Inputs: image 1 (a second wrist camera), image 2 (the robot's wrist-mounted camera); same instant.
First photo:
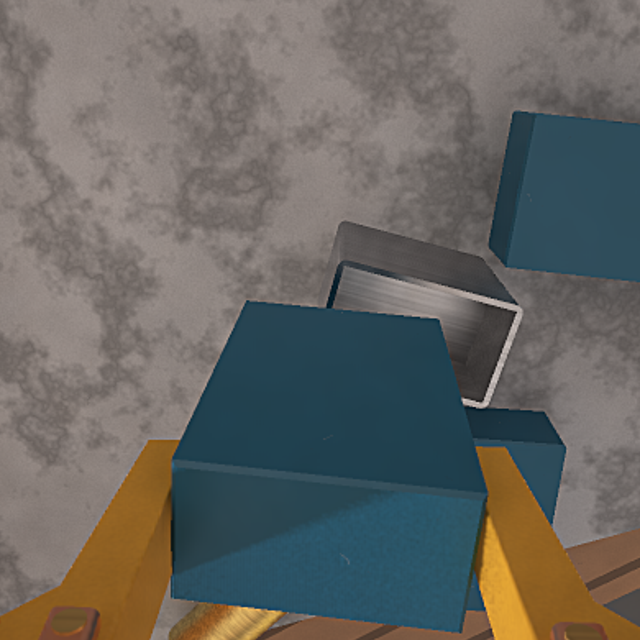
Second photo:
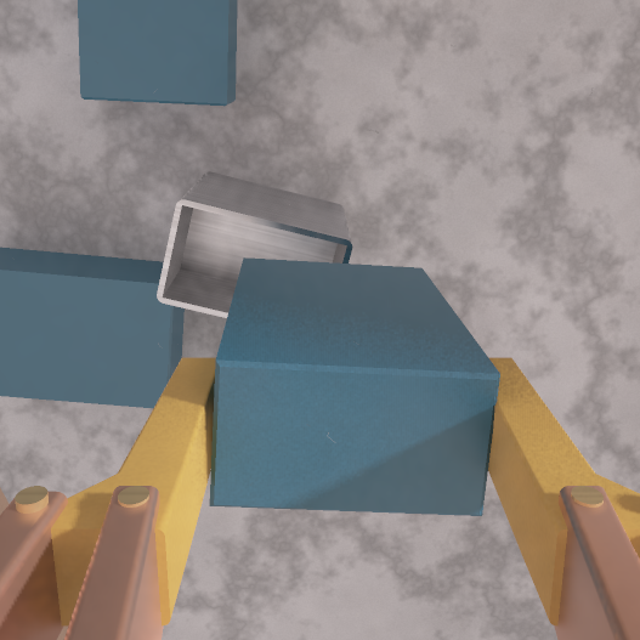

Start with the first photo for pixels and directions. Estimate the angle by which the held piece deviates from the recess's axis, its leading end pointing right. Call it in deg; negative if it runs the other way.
2
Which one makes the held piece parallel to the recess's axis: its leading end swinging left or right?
Left
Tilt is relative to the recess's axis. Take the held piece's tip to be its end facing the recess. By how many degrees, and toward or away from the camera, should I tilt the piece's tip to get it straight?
2 degrees, away from the camera.
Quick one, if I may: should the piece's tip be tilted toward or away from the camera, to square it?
Away
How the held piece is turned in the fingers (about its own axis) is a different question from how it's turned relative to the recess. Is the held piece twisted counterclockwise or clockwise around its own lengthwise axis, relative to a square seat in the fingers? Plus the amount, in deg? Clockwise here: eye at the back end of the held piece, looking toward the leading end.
Clockwise, 4°
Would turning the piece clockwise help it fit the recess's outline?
Yes.
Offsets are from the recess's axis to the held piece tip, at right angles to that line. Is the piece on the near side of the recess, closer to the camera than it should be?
Yes
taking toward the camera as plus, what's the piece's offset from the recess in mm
+7.9 mm
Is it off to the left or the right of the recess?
left
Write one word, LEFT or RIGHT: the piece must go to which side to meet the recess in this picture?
RIGHT
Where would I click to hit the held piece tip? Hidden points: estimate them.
(337, 357)
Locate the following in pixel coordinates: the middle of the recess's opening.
(415, 336)
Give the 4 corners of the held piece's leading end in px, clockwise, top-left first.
(249, 302), (435, 320), (421, 410), (245, 392)
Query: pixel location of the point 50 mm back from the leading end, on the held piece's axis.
(329, 449)
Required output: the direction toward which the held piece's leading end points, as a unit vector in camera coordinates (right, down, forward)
[0.08, -0.33, 0.94]
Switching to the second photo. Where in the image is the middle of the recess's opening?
(254, 271)
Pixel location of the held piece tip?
(329, 309)
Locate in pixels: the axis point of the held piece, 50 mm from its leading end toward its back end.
(341, 373)
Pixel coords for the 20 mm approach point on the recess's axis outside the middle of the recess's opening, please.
(249, 289)
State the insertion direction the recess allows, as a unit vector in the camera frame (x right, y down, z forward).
[-0.02, -0.23, 0.97]
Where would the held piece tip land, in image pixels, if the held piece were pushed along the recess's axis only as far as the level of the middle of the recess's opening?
(327, 281)
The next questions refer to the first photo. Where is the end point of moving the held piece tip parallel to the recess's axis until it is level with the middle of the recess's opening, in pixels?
(337, 323)
